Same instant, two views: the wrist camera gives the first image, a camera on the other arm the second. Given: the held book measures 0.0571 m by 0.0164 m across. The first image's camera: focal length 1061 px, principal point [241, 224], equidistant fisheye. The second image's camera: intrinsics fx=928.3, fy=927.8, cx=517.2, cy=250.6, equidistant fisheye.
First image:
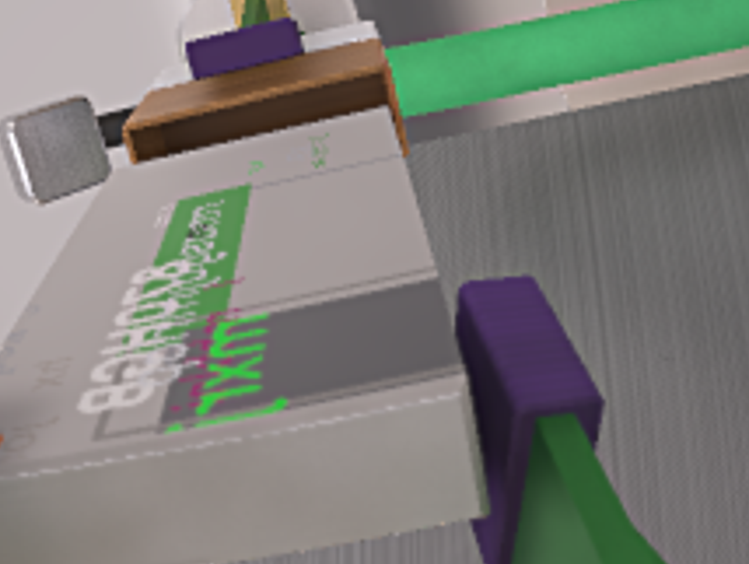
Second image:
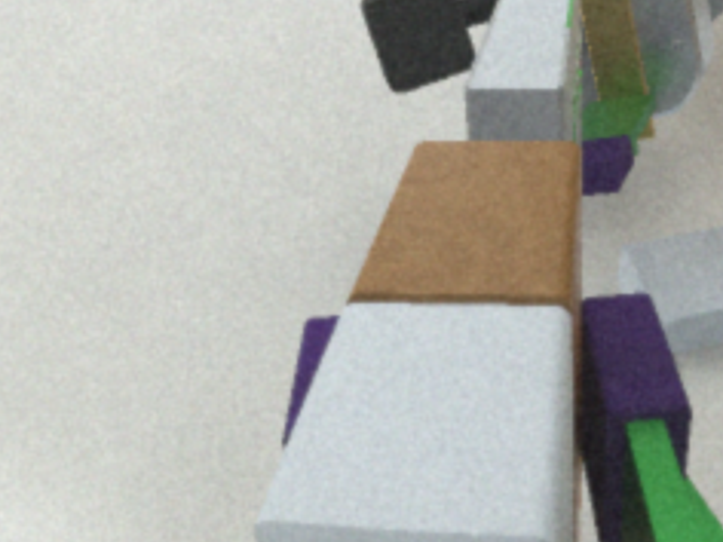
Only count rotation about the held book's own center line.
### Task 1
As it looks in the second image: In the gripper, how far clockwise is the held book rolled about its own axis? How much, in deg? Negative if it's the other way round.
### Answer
+10.8

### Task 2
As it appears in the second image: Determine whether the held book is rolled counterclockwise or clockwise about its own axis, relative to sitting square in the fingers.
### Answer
clockwise
